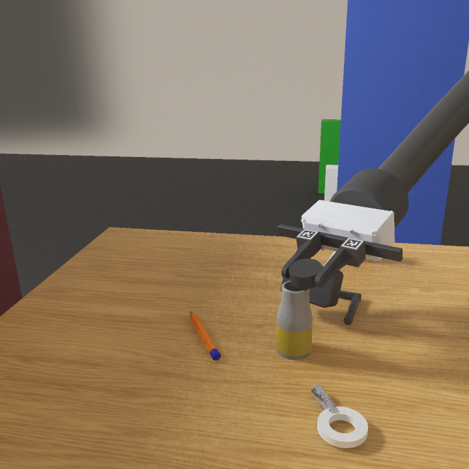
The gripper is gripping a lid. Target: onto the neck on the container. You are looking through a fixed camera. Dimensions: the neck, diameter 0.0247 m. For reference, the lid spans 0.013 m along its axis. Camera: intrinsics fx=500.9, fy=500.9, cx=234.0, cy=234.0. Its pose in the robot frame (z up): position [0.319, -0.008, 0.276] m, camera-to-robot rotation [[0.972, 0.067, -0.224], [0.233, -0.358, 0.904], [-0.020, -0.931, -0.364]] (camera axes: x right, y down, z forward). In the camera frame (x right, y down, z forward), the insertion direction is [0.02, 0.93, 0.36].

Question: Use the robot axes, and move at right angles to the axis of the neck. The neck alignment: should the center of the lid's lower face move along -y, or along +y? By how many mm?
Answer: -y, 7 mm
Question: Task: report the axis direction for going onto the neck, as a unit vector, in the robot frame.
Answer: [0.00, 0.00, -1.00]
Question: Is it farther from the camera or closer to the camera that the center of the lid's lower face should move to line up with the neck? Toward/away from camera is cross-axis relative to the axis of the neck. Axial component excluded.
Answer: closer
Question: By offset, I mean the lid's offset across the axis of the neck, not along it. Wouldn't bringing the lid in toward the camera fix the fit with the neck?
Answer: Yes
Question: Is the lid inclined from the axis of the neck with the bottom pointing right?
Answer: yes
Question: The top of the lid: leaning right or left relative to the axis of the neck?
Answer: left
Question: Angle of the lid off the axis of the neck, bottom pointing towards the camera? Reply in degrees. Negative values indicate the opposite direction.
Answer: -9
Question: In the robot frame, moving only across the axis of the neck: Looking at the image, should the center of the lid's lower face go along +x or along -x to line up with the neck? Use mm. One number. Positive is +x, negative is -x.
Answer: -9
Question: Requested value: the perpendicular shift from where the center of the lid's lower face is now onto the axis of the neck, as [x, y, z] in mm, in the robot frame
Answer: [-9.2, -6.5, 0.0]
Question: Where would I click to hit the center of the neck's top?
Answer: [295, 286]
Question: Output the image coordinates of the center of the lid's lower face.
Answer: [306, 279]
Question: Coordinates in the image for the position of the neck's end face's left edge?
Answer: [282, 285]
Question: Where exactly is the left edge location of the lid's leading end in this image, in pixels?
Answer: [290, 280]
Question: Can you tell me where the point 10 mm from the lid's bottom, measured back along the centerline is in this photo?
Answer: [305, 270]
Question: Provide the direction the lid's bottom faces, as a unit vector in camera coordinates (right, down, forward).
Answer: [0.17, 0.86, 0.49]
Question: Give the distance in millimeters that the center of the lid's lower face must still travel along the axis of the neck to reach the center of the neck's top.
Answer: 4 mm
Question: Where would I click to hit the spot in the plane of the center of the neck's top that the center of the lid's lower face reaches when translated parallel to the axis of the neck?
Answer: [306, 283]
